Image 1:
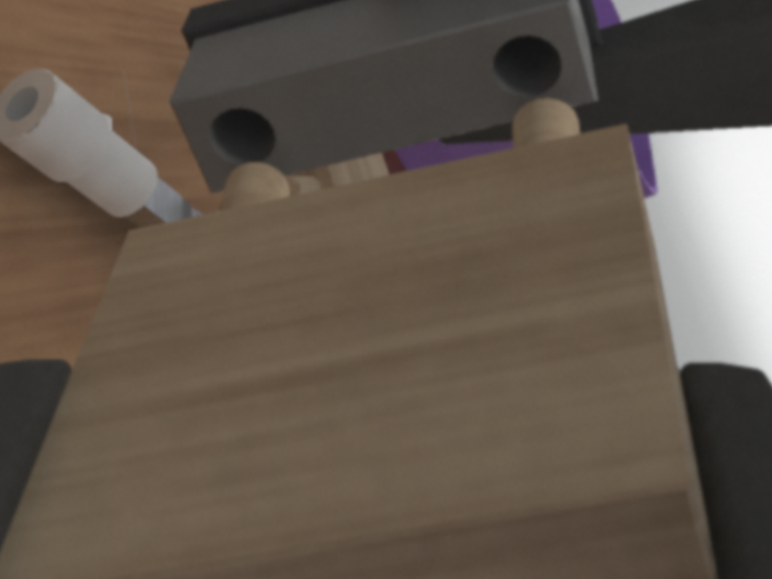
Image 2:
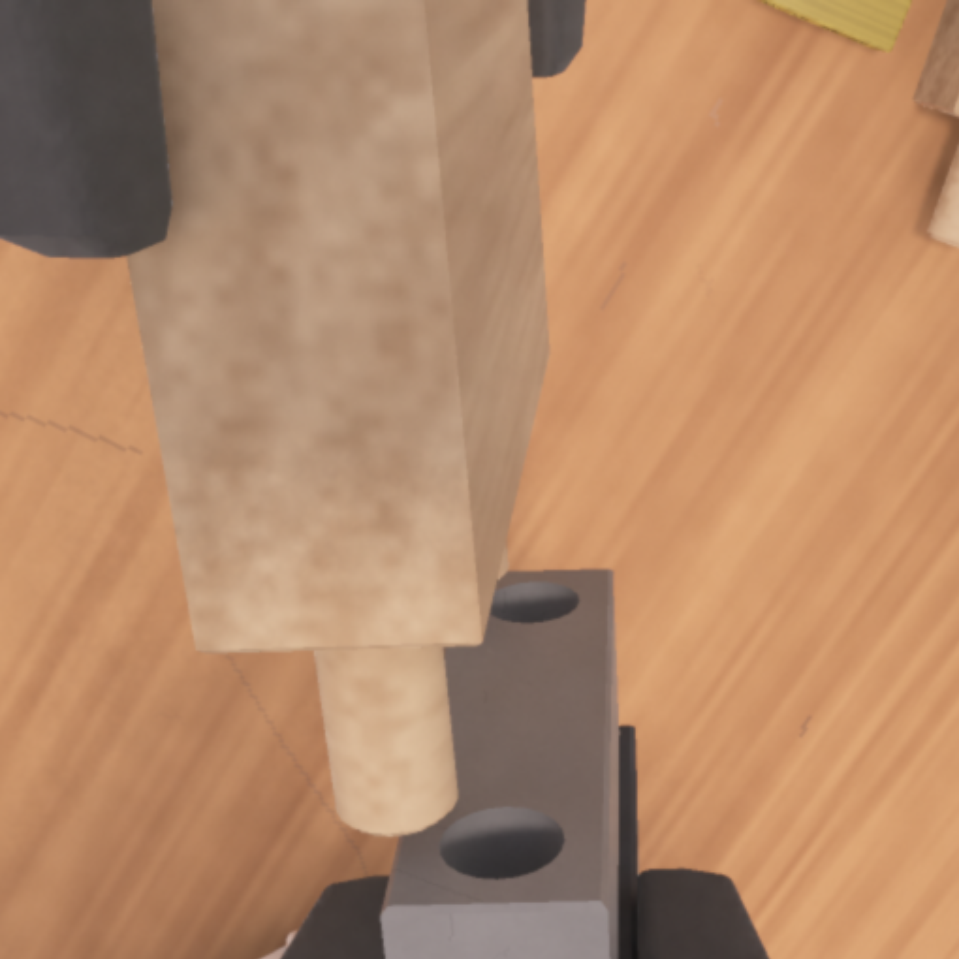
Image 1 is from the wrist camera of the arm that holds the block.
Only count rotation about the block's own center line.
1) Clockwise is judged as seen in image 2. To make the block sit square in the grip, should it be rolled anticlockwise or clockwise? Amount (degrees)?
clockwise, 15°
